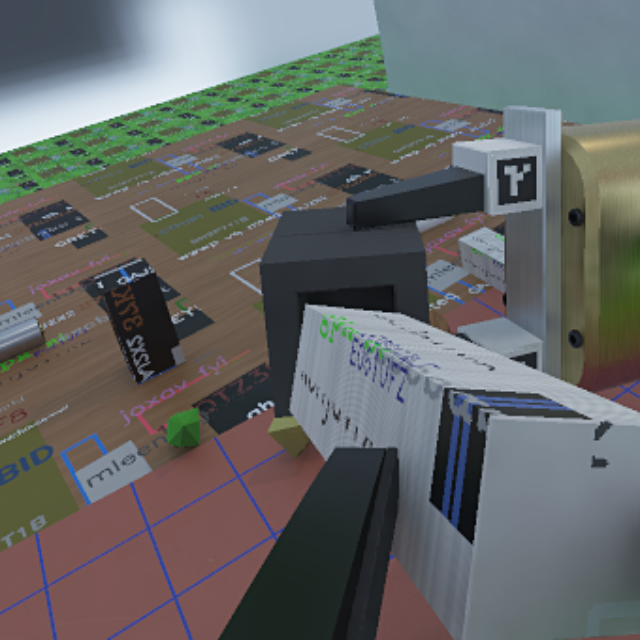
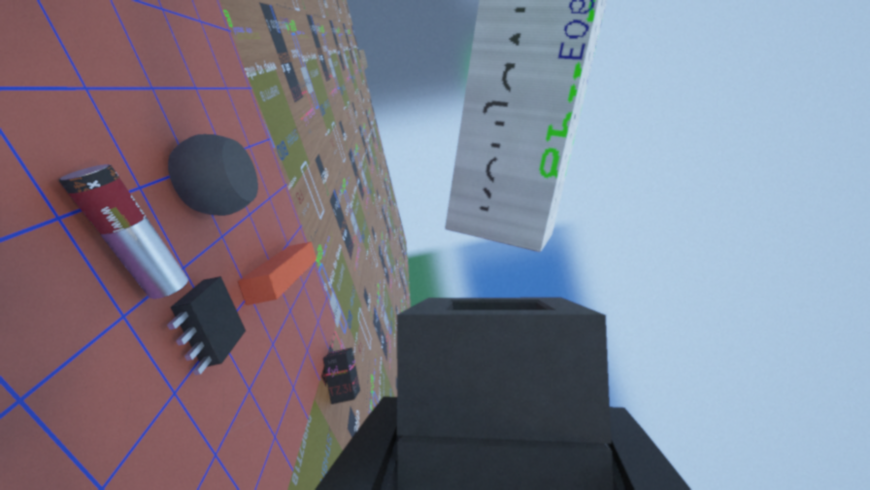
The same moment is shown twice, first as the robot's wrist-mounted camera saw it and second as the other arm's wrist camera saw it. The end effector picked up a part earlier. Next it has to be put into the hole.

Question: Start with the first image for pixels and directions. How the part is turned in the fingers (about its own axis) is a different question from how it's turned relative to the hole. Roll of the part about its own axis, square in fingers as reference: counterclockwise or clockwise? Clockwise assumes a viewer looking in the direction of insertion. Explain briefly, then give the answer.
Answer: Across its leading end, its midline runs from (339, 412) to (354, 309)
Square in the fingers, that would run from (347, 411) to (346, 308)
So it's rolled about 9° clockwise
Answer: clockwise
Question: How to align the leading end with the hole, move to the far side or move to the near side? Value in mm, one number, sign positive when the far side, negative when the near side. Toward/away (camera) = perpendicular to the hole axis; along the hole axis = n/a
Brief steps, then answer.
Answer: The first image: leading end at (346, 360), hole at (349, 335)
The second image: leading end at (501, 232), hole at (495, 304)
Let g be the gap along the axis, d the offset away from the first image's camera, and s the offset to the right in the first image
s ≈ -0.3 mm
In the first image it looks 4.8 mm out along the axis: 0.4 g + 0.92 d = 4.8
In the second image it looks 16.1 mm out along the axis: 0.99 g + 0.01 d - 0.1 s = 16.1
Solving: g = 16.3 mm, d = -1.8 mm
Answer: 1.8
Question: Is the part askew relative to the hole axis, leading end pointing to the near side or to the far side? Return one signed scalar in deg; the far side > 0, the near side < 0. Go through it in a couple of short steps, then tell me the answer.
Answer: Leading end at (346, 360)
50 mm back along its center line: (448, 436)
If it were straight, that would be at (340, 530)
The difference has a component of 77.8 px to the near side
At about 6.86 px/mm, that's 77.8 / 6.86 = 11.3 mm
Its rear end leans asin(11.3 / 50) = 13° that way, so its leading end points to the far side
Answer: 13
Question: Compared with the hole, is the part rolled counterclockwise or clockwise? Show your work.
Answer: Across its leading end, its midline runs from (339, 412) to (354, 309)
Matched to the hole, that would run from (352, 410) to (341, 309)
So it's rolled about 15° clockwise
Answer: clockwise
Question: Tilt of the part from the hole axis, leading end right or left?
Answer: left
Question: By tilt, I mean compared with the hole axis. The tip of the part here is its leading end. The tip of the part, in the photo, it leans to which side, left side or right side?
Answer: left
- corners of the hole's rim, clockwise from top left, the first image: (297, 294), (393, 286), (399, 375), (305, 384)
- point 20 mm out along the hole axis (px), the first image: (347, 377)
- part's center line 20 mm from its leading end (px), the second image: (519, 142)
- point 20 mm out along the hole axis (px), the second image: (493, 216)
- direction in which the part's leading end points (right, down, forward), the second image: [-0.15, 0.95, 0.27]
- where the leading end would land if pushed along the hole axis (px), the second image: (503, 304)
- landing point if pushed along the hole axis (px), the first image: (348, 327)
